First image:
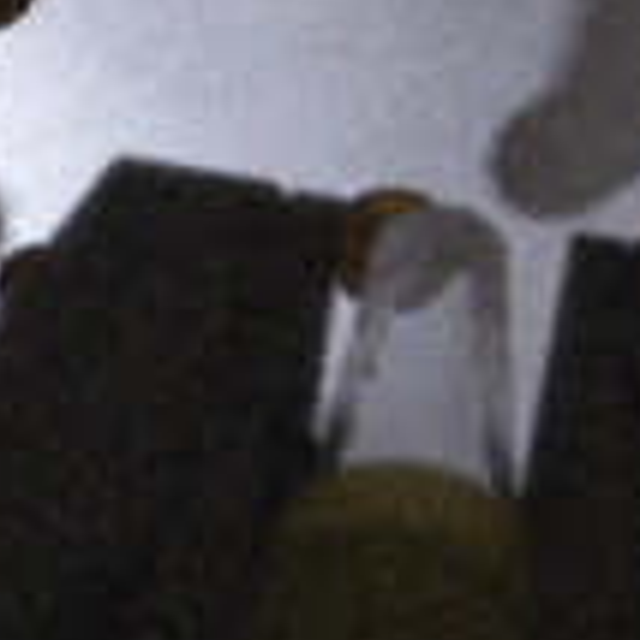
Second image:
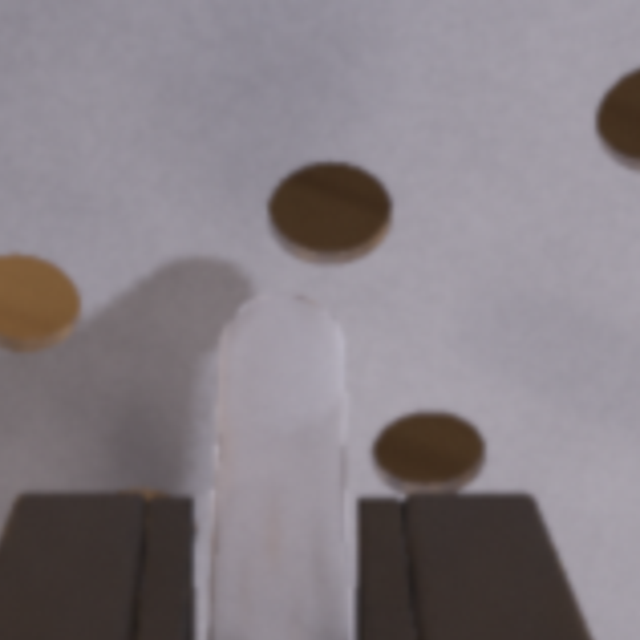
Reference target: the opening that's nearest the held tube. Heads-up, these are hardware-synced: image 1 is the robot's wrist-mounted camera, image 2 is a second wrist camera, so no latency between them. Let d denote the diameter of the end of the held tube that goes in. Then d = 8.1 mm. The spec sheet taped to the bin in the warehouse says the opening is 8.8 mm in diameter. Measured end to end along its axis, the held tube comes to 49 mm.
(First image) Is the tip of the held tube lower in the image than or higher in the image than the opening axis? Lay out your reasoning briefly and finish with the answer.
Tip at x=441, y=265, opening at x=393, y=251
Gap along the axis ≈ 10.7 mm
Pushed straight in, it lands at x=448, y=223
Its miss has a component of 28.5 px up in the image
Scale that way ≈ 14.77 px/mm
Offset = 28.5 / 14.77 = 1.9 mm
So: Higher

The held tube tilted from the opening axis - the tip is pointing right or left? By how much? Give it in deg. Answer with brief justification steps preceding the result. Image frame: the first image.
Tip at x=441, y=265
30 mm back along its center line: x=417, y=448
If it were straight, that would be at x=411, y=447
The difference has a component of 5.6 px right
At about 24.16 px/mm, that's 5.6 / 24.16 = 0.2 mm
Its rear end leans asin(0.2 / 30) = 0° that way
So: 0°

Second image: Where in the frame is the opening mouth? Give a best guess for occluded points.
x=329, y=214

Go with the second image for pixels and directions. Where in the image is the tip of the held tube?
x=282, y=337

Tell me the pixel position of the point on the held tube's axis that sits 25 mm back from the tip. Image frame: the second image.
x=279, y=605

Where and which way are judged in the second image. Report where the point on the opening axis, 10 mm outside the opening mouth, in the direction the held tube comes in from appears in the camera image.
x=332, y=302

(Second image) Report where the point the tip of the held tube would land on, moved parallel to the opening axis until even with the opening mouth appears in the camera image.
x=282, y=243

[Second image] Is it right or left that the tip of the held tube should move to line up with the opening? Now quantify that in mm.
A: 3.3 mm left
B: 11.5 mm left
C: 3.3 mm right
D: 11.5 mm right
C

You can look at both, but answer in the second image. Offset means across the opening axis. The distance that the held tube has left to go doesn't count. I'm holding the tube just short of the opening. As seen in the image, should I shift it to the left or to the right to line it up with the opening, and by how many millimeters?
To the right, 3.3 mm
